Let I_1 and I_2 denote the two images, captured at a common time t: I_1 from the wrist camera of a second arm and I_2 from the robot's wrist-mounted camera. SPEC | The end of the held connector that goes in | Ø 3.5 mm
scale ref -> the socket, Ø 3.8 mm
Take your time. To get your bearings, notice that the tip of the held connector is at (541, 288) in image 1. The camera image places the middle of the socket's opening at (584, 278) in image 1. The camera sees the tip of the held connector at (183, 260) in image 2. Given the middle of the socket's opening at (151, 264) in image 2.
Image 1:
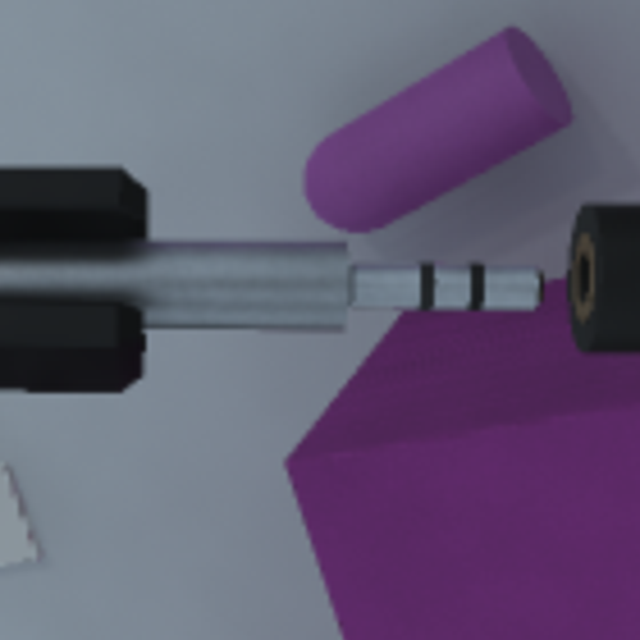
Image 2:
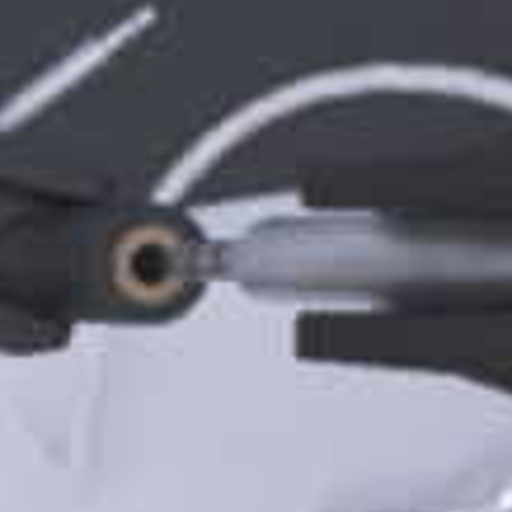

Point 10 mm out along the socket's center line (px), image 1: (440, 278)
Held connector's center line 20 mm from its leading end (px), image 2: (320, 260)
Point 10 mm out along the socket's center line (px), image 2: (212, 263)
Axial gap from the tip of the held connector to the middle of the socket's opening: 2.7 mm
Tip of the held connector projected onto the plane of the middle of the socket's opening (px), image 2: (167, 260)
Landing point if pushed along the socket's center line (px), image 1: (580, 288)
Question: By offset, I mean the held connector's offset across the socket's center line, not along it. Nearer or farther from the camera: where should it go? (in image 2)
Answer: nearer
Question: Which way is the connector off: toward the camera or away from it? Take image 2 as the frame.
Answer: Away from the camera, 1.4 mm.
